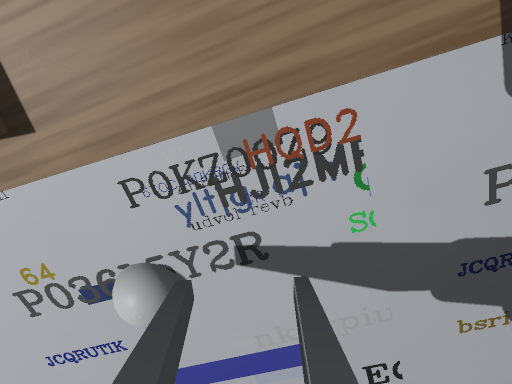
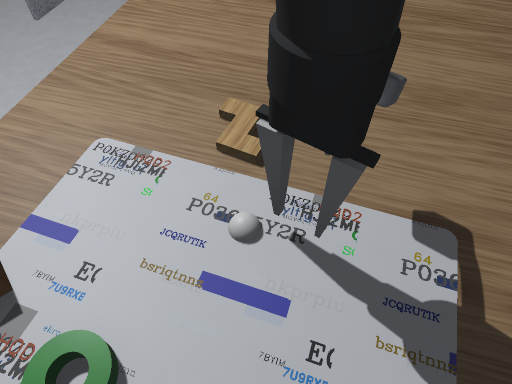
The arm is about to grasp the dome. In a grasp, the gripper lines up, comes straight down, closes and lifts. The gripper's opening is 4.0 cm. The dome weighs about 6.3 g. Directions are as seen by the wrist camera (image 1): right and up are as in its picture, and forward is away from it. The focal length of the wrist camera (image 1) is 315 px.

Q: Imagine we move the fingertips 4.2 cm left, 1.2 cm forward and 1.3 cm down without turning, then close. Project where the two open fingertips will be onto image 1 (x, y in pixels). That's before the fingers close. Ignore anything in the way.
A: [102, 309] and [193, 307]

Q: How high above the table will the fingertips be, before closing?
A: 1.9 cm

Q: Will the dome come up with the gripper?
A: No.

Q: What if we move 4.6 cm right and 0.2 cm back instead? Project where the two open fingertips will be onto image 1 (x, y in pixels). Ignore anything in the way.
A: [309, 290] and [412, 287]

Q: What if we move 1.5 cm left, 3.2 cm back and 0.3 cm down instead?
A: [119, 331] and [254, 327]

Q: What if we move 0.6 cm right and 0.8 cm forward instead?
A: [211, 282] and [306, 279]

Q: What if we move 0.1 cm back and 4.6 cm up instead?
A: [192, 171] and [293, 168]

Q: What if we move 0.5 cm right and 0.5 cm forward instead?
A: [207, 284] and [303, 281]
